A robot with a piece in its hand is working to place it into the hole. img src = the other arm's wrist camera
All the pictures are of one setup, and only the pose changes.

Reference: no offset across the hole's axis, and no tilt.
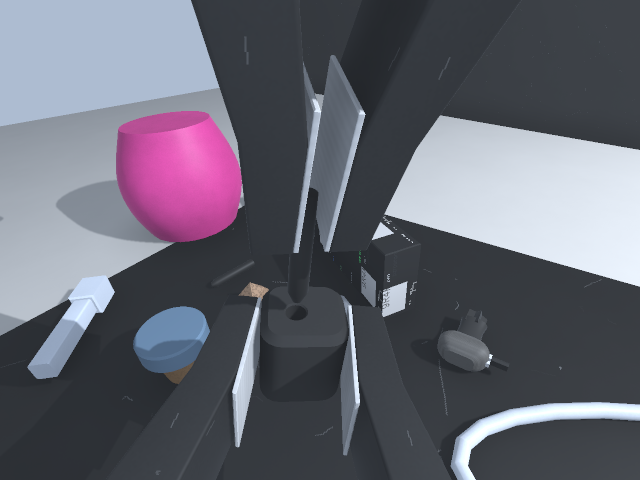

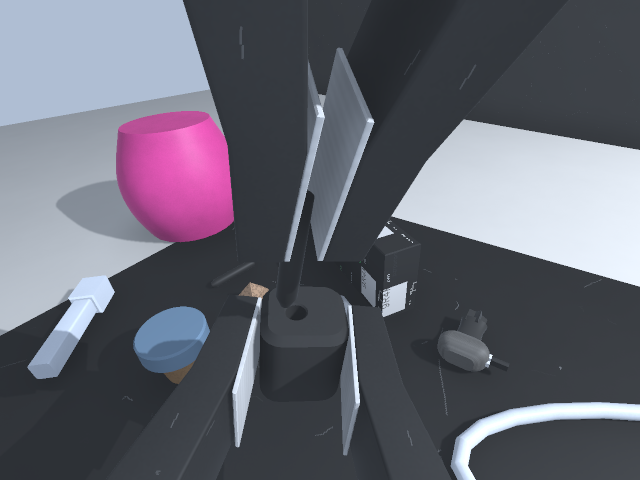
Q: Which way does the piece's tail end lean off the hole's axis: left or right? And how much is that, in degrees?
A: right, 3 degrees

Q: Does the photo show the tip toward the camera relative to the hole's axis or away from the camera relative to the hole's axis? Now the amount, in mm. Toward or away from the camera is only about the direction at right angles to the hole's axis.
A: toward, 4.3 mm

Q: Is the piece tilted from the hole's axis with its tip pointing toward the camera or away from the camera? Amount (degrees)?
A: away, 3 degrees
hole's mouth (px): [296, 311]
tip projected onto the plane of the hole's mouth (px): [284, 321]

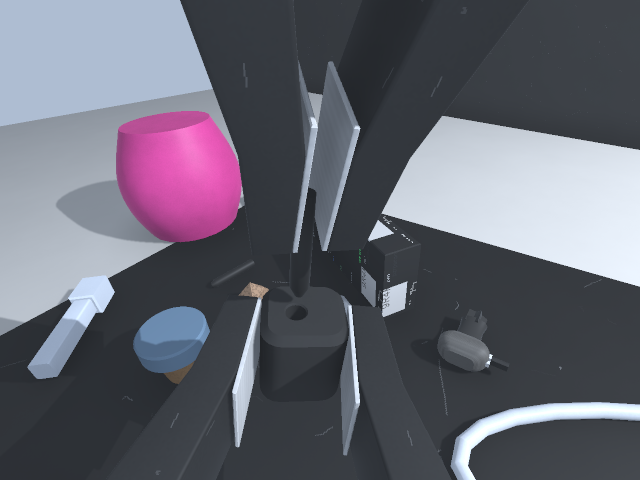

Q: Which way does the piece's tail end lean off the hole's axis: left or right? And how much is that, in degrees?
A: left, 1 degree

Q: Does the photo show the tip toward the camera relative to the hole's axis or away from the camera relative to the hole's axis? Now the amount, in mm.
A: away, 3.9 mm

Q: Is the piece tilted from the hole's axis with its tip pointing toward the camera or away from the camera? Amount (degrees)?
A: away, 2 degrees
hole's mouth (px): [296, 311]
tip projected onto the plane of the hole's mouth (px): [298, 302]

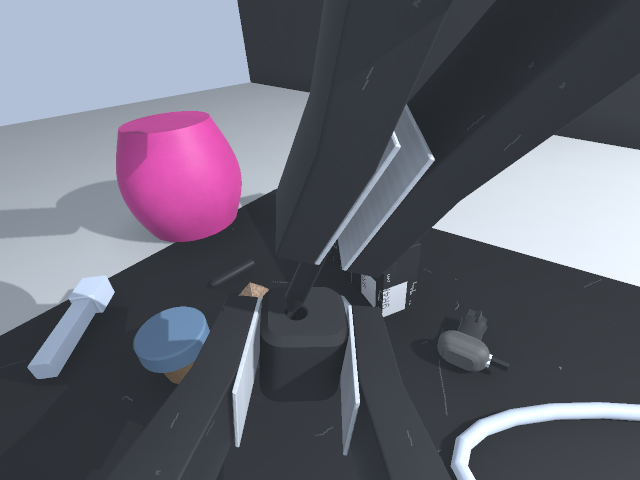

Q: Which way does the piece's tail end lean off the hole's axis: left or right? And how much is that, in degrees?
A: right, 16 degrees

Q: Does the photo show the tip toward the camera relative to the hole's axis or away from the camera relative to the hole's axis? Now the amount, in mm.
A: toward, 0.5 mm

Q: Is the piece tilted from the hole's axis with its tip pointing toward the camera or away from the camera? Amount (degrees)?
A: toward, 3 degrees
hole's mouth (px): [296, 311]
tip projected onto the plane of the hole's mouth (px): [290, 312]

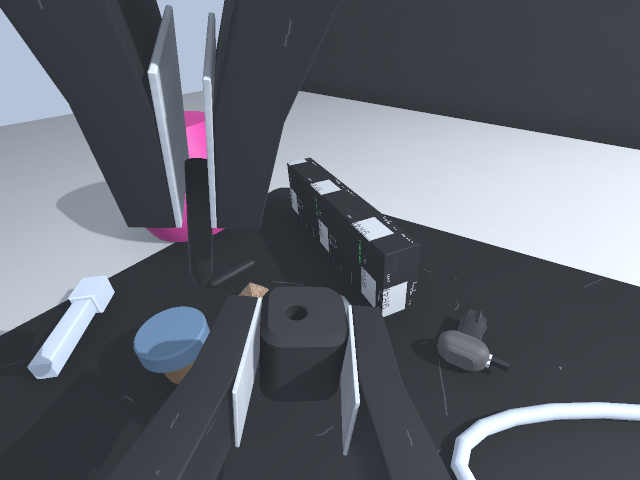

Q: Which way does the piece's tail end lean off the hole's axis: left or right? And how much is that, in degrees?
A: right, 4 degrees

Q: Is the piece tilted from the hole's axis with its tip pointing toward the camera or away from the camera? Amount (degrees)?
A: 0 degrees
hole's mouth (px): [296, 311]
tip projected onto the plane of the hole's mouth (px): [204, 307]

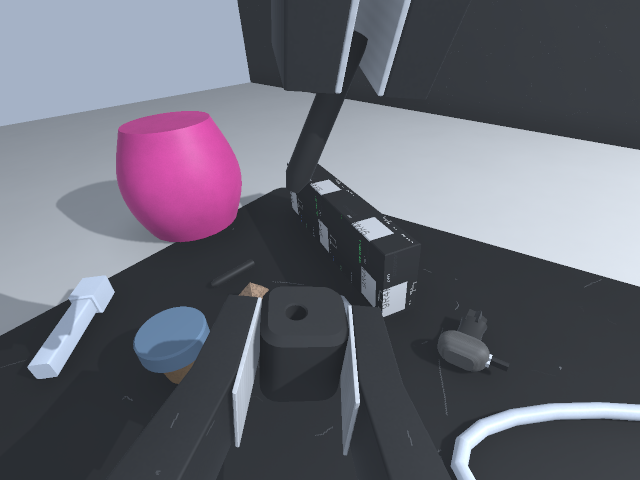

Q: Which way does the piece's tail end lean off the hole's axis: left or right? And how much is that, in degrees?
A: right, 18 degrees

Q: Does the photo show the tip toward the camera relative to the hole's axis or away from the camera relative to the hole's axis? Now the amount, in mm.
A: toward, 0.9 mm

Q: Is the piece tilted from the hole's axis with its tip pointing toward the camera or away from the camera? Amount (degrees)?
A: toward, 13 degrees
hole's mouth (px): [296, 311]
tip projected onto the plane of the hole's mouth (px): [284, 313]

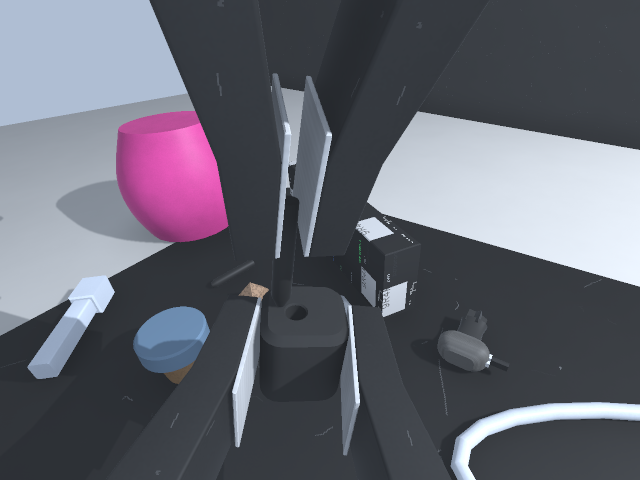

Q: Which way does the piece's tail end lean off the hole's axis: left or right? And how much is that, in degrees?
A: right, 1 degree

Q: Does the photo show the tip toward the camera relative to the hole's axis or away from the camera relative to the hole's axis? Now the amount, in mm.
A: away, 2.8 mm

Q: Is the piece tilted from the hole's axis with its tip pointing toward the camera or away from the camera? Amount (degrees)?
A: toward, 3 degrees
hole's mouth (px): [296, 311]
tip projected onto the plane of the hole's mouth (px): [280, 304]

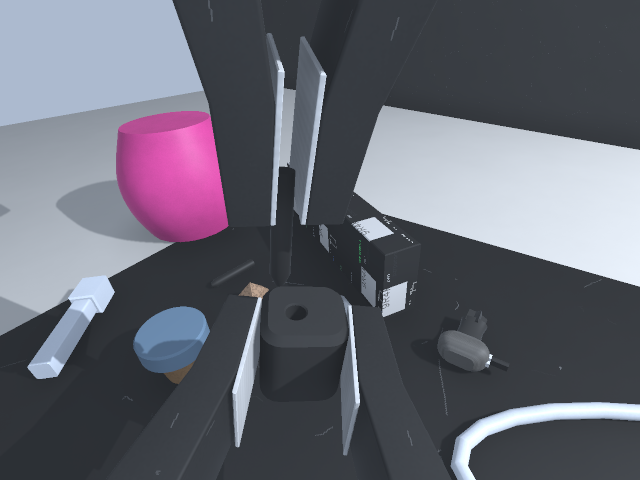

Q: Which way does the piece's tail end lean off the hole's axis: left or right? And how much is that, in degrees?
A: left, 1 degree

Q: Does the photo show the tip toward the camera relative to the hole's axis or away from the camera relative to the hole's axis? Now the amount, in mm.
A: away, 4.1 mm

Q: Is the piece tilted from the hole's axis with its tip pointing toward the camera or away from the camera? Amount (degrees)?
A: toward, 4 degrees
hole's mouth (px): [296, 311]
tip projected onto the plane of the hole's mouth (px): [278, 301]
